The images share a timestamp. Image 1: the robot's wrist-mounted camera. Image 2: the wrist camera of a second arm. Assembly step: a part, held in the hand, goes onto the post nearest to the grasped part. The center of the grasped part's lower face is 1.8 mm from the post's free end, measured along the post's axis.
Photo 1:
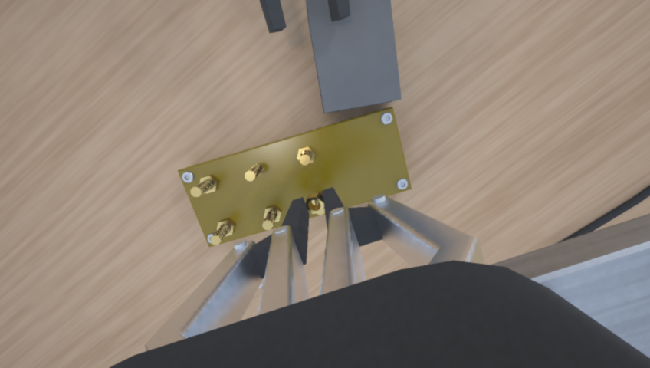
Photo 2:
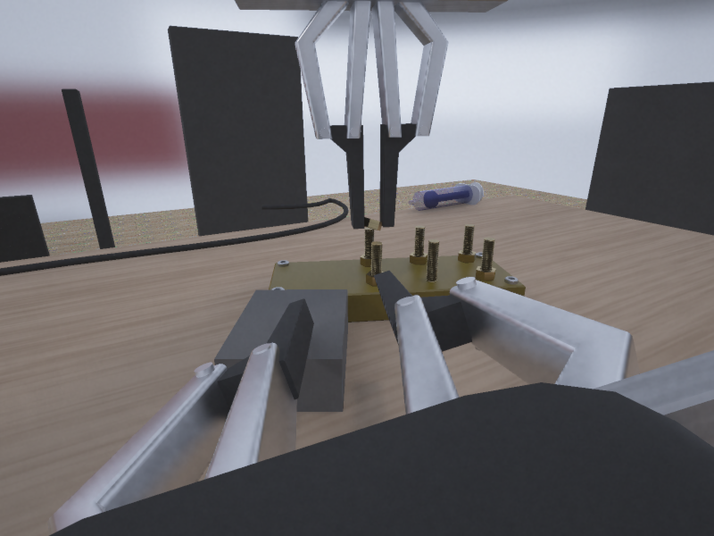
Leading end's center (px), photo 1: (316, 200)
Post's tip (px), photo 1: (320, 210)
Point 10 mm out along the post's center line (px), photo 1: (320, 216)
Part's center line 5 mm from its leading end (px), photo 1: (314, 205)
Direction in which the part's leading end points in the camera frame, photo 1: [0.21, -0.45, 0.87]
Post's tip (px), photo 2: (369, 228)
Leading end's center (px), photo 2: (371, 228)
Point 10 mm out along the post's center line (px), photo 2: (369, 211)
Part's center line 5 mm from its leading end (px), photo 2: (373, 219)
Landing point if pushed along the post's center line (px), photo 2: (371, 231)
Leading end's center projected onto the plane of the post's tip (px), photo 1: (316, 199)

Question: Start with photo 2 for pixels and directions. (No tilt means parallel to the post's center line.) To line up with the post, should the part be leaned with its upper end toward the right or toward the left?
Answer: Its upper end should be leaned toward the left.

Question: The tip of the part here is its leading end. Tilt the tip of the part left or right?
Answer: Right

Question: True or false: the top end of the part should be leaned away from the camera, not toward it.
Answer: False

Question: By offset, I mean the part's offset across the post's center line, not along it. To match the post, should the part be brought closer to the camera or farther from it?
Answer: Farther

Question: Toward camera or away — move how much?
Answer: 6.2 mm away from the camera.
